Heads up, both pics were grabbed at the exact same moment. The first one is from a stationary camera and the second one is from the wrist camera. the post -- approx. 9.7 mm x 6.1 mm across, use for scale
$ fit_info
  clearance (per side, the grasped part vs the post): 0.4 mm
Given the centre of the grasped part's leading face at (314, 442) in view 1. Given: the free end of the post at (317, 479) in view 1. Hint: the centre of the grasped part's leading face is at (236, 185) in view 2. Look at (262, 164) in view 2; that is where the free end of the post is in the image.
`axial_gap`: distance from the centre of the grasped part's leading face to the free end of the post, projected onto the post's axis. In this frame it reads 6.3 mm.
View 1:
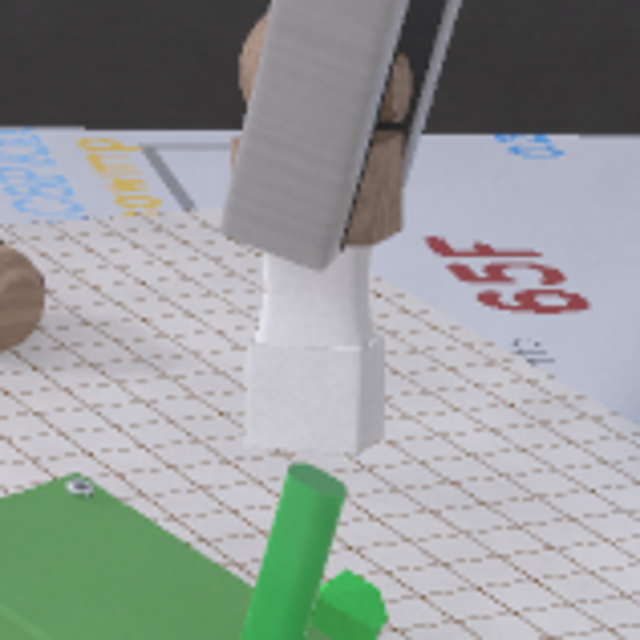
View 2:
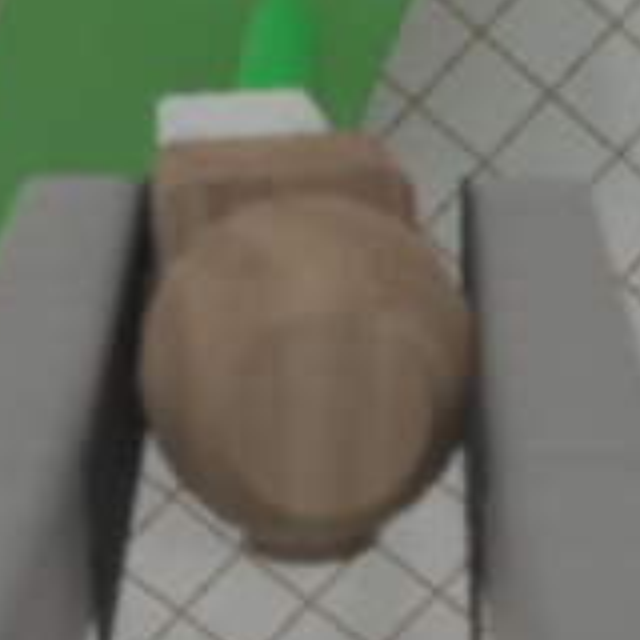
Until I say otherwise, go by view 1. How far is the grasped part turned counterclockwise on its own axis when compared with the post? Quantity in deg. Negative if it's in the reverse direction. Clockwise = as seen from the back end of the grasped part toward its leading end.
20
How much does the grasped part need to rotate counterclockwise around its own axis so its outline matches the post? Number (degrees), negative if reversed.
-20
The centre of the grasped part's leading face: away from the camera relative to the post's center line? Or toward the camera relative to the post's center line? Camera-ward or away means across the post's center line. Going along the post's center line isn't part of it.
toward
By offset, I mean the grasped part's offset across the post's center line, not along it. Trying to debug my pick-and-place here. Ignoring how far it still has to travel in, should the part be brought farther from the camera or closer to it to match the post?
Farther
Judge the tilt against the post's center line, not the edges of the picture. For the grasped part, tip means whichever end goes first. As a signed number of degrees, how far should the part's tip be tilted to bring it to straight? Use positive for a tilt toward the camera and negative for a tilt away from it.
-13°
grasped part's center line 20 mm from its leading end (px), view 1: (316, 303)
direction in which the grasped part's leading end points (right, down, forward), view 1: [-0.01, 1.00, 0.02]
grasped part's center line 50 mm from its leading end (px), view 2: (303, 352)
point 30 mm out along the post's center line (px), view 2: (239, 351)
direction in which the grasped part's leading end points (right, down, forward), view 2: [-0.17, -0.15, 0.97]
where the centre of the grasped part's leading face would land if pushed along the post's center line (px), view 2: (241, 151)
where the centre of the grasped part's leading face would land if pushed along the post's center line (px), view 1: (304, 481)
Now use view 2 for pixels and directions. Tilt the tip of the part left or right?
Right
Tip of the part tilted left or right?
Left
